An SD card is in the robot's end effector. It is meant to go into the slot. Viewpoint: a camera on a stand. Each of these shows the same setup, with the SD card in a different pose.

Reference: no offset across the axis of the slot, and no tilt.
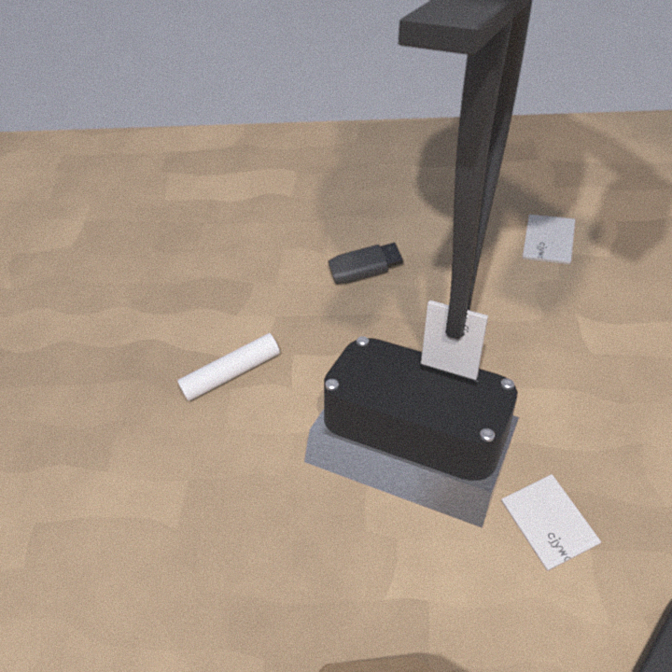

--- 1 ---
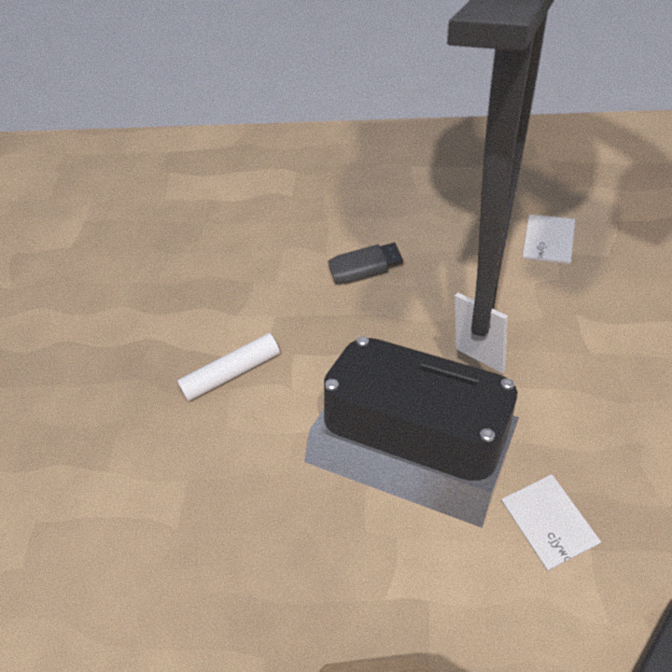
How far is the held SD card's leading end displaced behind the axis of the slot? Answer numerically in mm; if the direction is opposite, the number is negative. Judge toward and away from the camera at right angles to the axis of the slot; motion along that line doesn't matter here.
+10.9
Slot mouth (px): (448, 374)

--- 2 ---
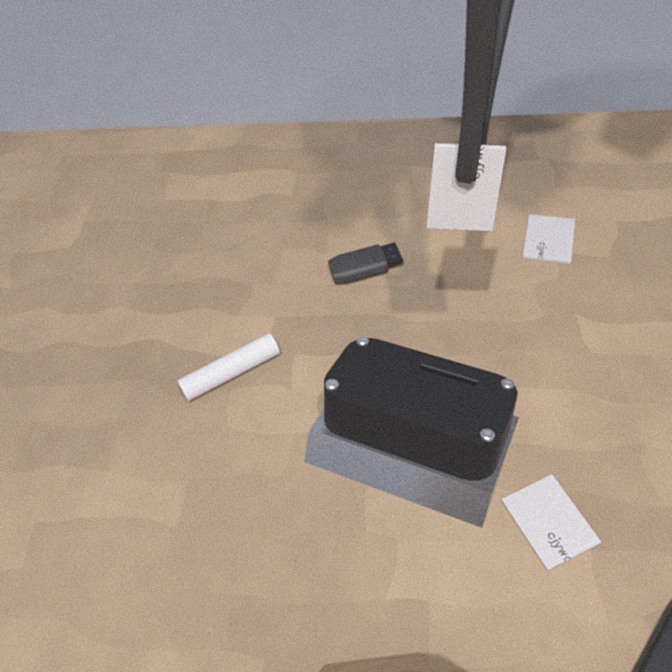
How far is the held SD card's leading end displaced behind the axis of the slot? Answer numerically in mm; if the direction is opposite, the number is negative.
+4.2
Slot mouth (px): (448, 374)

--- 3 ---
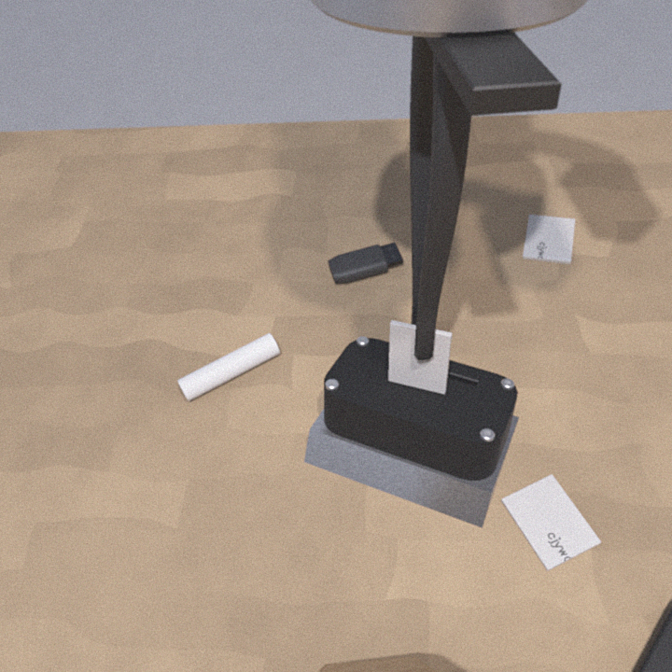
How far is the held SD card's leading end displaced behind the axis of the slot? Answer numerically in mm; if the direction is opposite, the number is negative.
-10.2
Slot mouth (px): (448, 374)

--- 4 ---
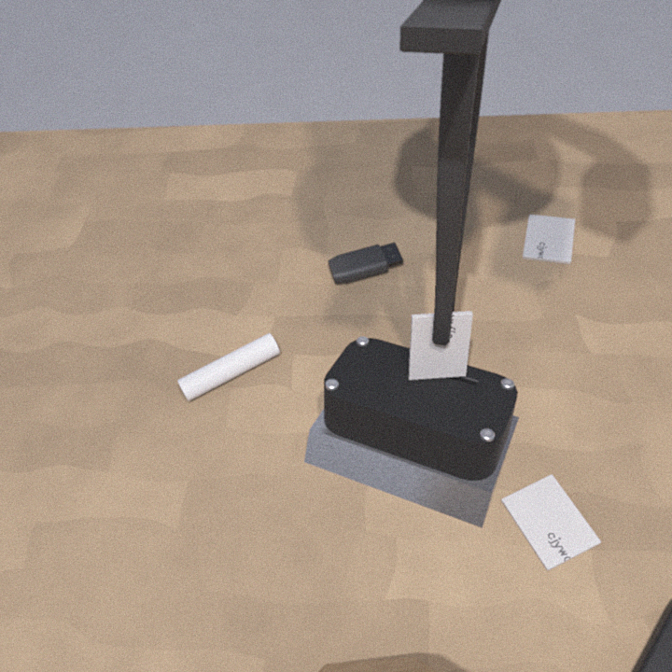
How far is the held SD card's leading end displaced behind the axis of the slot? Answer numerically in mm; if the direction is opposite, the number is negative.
-2.8
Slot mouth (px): (448, 374)

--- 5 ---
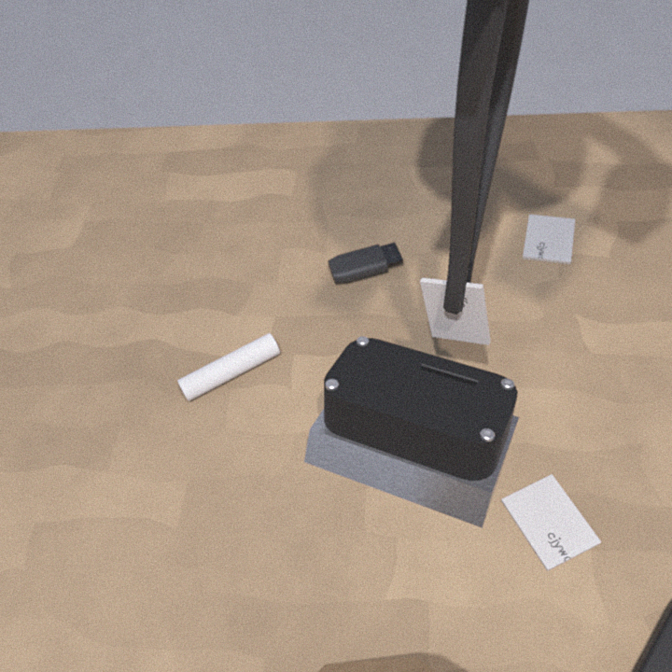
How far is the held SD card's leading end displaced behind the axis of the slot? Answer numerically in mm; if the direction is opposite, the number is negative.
+1.2
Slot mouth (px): (448, 374)

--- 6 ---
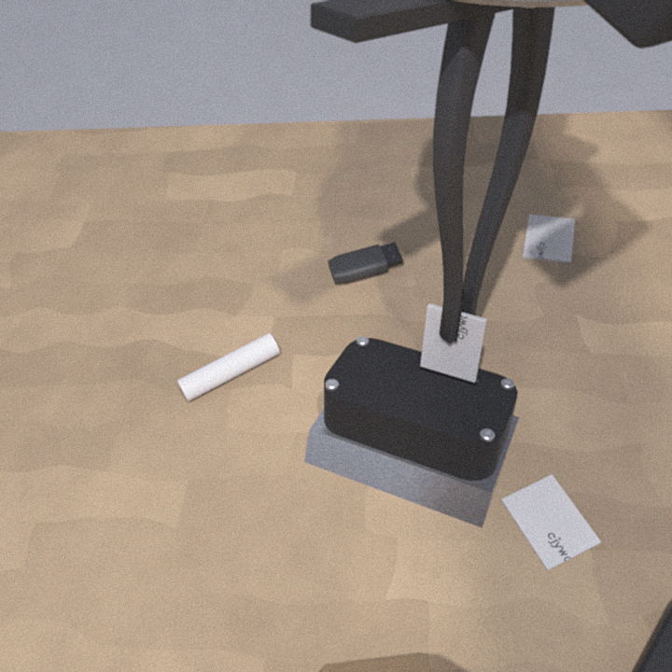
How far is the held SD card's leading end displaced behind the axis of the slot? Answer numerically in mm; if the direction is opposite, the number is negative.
+0.2
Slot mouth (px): (448, 374)

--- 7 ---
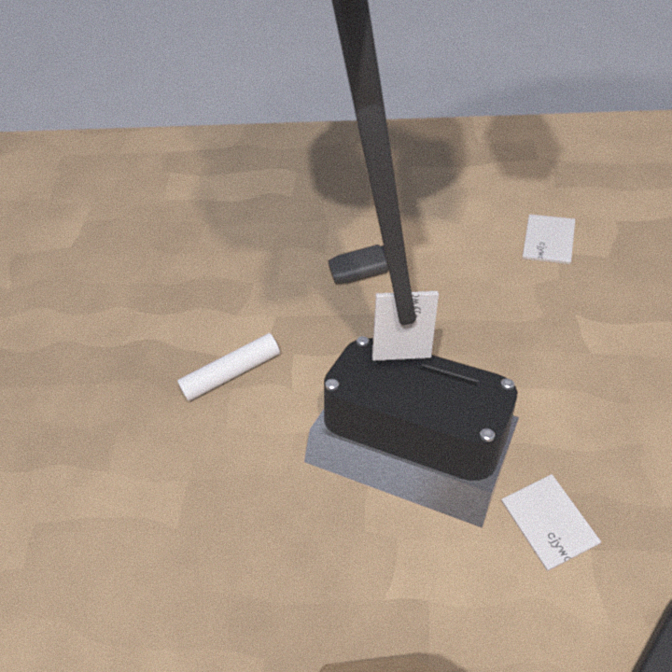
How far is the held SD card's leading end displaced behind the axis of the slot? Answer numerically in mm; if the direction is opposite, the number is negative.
-5.8
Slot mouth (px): (448, 374)
